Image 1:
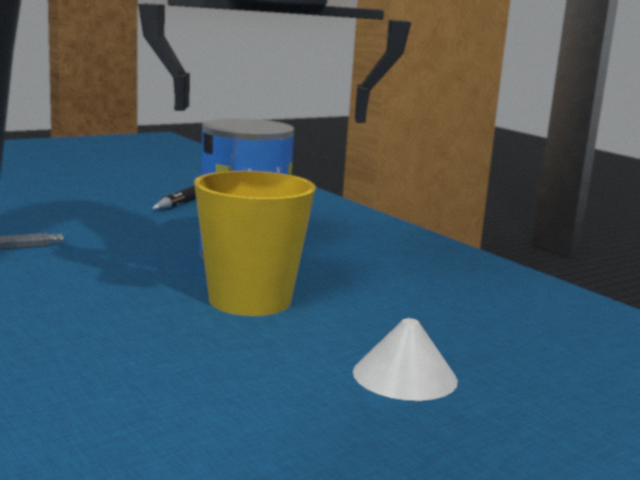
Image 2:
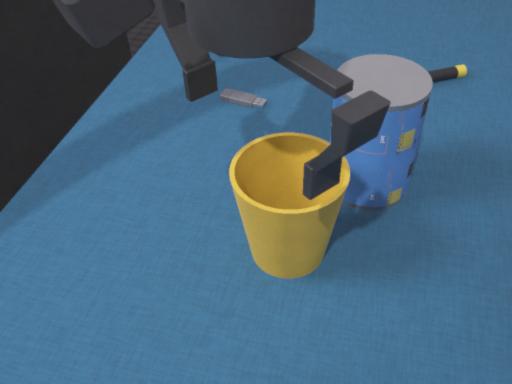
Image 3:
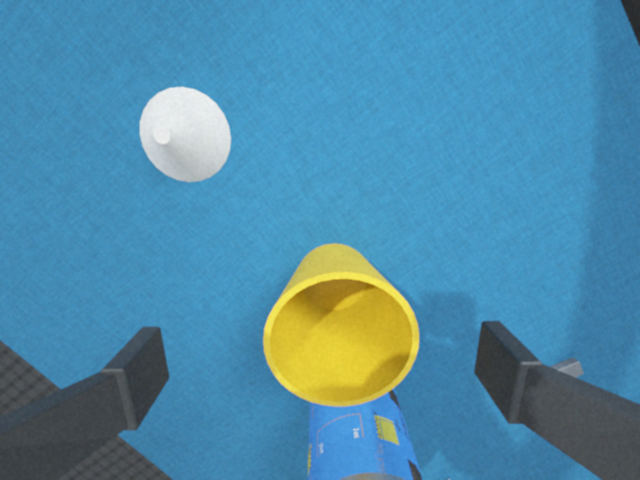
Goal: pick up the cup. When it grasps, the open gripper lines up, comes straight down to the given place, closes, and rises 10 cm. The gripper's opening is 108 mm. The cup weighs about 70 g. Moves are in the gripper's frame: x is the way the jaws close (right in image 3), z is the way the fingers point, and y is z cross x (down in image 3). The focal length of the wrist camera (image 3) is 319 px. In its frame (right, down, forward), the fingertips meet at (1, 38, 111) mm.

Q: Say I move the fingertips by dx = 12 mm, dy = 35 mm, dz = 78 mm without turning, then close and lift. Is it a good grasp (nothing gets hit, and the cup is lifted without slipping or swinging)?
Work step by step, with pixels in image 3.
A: Open fingertips: (253, 321) and (429, 318)
Their height above the table: 64 mm
Way in: clear.
The fingers overlap it by 23 mm from their tips.
Width at the pads: 83 mm
Once gripped, the pads press on it about 10° from head-on.
Weight: about 70 g
Center of mass: (336, 302), 2 mm horizontally from the middle of where it's gripped
The pads can hold that.
Answer: Yes.
